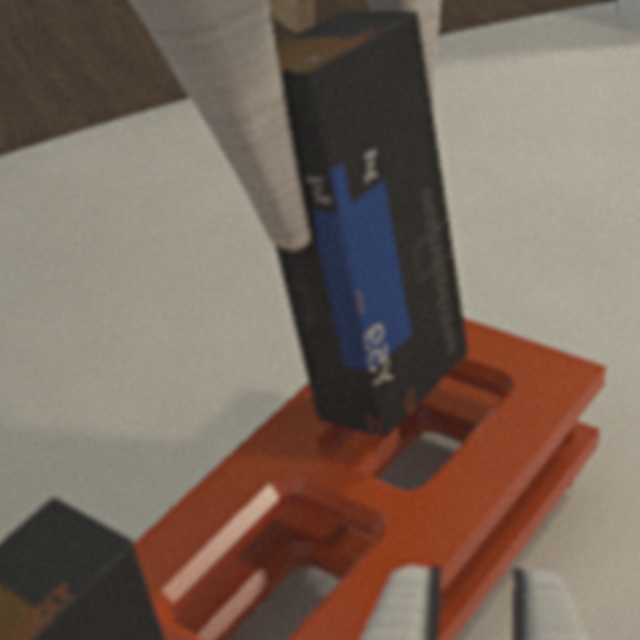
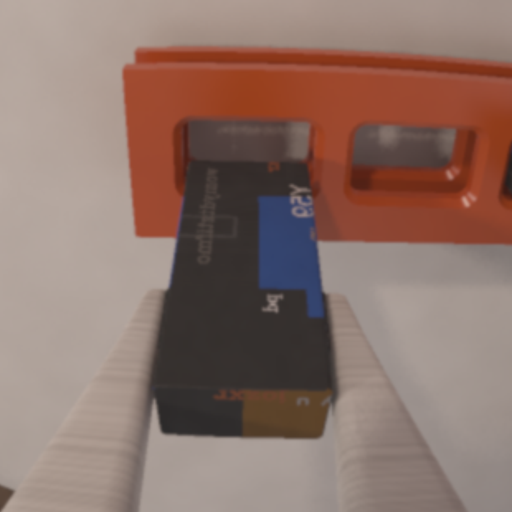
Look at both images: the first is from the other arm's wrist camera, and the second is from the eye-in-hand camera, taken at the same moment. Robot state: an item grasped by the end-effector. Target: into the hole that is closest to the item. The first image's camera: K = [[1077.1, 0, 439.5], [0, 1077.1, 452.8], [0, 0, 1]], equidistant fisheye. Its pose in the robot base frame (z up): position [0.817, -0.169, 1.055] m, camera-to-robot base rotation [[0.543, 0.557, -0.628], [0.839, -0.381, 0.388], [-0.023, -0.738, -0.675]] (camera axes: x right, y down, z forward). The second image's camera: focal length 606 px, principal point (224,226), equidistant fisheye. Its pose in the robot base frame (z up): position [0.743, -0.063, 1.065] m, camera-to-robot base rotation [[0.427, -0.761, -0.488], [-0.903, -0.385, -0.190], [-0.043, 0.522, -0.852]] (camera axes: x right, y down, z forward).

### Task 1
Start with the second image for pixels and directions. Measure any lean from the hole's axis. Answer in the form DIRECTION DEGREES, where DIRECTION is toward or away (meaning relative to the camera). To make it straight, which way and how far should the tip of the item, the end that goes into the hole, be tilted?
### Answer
away 7.6
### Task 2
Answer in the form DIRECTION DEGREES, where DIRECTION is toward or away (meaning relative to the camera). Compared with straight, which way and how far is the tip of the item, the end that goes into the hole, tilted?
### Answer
toward 7.6
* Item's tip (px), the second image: (248,187)
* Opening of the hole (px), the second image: (248,161)
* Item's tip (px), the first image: (394,384)
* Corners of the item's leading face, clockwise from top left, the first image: (314,420), (403,336), (471,351), (385,440)
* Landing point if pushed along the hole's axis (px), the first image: (396,404)
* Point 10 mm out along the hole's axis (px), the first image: (416,371)
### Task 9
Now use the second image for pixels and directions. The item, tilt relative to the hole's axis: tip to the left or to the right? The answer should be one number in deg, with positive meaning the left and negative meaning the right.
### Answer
0.0
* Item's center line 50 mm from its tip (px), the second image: (244,338)
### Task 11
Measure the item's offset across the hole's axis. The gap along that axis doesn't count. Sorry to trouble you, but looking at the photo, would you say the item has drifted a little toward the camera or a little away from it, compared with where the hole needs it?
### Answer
away
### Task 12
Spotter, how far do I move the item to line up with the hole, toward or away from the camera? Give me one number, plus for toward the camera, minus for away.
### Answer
+5 mm
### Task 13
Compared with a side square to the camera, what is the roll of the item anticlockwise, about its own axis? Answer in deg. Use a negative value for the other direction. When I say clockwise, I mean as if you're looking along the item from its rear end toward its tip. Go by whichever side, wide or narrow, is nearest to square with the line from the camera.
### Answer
0.0
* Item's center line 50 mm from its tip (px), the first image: (347,138)
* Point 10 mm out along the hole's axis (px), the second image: (248,178)
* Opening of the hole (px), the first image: (418,413)
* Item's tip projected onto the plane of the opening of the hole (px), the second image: (248,178)
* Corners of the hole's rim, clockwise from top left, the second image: (179,122), (318,125), (312,198), (182,195)
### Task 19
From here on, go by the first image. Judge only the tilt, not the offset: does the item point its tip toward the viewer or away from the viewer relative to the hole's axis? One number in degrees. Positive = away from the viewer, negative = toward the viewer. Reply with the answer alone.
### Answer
-4.4
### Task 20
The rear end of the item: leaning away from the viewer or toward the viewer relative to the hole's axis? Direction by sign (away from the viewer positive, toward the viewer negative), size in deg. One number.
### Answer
4.4
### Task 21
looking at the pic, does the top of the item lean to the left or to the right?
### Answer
left
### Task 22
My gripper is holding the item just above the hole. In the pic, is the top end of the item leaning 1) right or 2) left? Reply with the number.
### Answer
2
